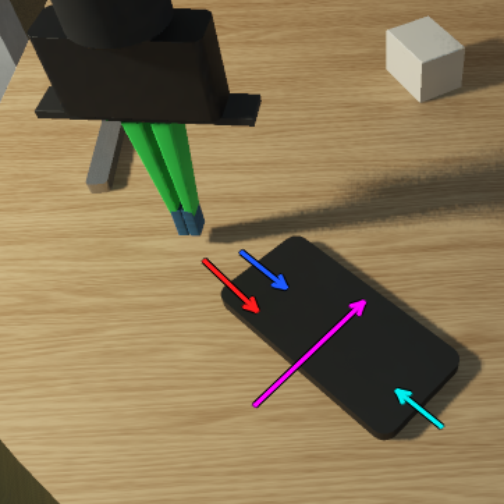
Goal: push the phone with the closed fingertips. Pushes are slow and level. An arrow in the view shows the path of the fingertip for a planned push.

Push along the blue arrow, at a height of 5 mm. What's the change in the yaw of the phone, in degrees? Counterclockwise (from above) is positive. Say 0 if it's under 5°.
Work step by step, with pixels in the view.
The push goes from [241, 252] to [285, 287].
In the view, it goes mostly right.
The center of mass is at [336, 327].
The push's line passes through the center of mass.
Pushing right, through the center of mass, slides it with almost no turn.
Answer: 0
